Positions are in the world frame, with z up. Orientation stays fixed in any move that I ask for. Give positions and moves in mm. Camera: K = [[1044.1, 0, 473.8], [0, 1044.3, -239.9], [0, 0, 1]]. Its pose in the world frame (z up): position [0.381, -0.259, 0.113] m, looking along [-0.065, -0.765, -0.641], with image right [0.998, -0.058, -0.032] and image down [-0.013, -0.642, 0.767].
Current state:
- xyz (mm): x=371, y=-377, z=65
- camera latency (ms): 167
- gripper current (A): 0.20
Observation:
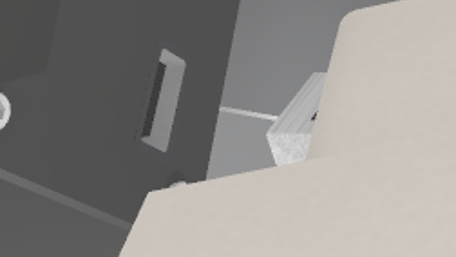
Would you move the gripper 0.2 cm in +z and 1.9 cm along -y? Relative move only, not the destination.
x=0, y=-19, z=2

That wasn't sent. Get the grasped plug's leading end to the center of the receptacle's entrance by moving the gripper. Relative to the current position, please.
x=-21, y=-11, z=-6
